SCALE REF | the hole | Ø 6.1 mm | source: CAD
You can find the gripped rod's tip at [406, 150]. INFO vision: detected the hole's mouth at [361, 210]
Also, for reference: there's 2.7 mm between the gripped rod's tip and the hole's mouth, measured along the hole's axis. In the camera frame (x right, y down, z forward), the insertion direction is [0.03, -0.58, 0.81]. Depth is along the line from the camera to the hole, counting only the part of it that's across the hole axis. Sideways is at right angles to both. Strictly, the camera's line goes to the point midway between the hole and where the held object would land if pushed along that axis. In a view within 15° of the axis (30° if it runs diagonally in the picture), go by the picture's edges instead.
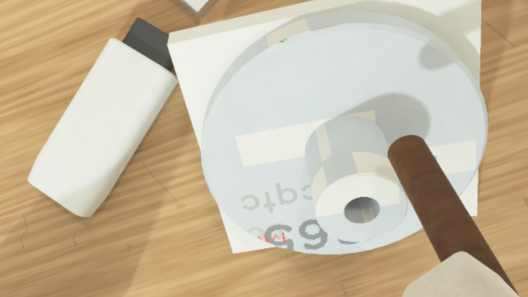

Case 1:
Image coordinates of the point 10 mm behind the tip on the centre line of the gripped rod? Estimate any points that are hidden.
[430, 193]

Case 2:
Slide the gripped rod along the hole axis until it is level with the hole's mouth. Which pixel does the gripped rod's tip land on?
[402, 140]

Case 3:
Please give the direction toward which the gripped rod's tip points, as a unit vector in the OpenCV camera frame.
[-0.06, -0.60, 0.80]

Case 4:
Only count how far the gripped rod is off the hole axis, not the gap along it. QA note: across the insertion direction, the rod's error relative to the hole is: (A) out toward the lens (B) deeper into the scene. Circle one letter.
A

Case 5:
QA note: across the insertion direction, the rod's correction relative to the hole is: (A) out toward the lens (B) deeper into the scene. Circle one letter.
B

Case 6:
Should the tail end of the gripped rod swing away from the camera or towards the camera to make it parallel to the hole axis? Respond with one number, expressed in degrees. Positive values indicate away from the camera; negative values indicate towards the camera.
-3

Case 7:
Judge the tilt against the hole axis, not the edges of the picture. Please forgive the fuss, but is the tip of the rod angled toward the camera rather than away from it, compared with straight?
Yes

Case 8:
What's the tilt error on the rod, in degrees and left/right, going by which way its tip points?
4° left

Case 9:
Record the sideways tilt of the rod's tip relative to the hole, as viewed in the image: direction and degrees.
Left, 4°

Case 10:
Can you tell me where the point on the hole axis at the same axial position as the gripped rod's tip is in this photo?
[364, 221]

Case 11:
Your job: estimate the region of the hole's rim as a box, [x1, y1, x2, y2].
[343, 196, 380, 223]
